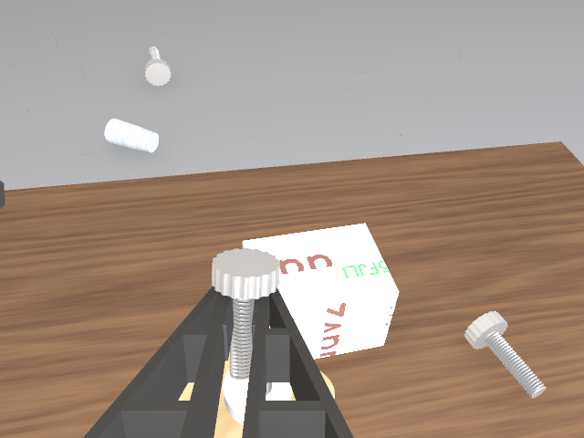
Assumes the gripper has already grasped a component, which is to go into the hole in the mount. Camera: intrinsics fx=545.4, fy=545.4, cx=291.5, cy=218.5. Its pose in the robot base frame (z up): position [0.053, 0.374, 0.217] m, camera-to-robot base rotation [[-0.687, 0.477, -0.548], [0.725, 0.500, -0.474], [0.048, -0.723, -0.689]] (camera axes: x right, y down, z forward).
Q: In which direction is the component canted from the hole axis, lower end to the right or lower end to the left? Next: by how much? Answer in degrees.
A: left, 3°
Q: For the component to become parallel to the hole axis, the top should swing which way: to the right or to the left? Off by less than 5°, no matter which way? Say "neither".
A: neither
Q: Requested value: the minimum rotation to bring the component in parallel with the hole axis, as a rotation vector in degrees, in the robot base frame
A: [-15, 17, 0]
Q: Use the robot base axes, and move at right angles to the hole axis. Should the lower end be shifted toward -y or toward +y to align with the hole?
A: +y
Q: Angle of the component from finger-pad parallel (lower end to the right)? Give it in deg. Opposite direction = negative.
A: -4
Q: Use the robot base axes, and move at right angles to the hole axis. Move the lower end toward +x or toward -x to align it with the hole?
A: -x
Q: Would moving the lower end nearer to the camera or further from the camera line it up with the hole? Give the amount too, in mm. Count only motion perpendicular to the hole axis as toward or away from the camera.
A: further, 0.7 mm
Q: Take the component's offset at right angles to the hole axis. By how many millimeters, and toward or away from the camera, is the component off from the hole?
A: 0.7 mm toward the camera.
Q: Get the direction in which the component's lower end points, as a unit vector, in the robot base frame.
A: [0.29, 0.25, -0.92]
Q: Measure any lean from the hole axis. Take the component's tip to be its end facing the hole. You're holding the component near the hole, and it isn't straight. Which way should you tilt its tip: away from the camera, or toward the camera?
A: away
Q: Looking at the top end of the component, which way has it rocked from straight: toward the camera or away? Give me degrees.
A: Away from the camera, 23°
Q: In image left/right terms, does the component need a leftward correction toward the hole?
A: No
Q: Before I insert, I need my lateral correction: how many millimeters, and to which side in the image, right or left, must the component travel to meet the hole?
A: 4.9 mm, right
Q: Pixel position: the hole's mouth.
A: (257, 385)
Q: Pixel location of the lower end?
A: (242, 373)
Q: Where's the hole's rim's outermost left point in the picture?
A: (243, 385)
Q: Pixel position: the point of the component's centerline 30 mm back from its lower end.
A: (245, 286)
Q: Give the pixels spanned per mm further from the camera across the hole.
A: 2.9
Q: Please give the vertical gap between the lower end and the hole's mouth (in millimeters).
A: 8.7 mm
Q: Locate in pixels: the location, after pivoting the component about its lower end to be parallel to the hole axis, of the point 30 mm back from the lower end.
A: (240, 314)
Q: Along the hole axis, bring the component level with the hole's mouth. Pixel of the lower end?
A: (242, 387)
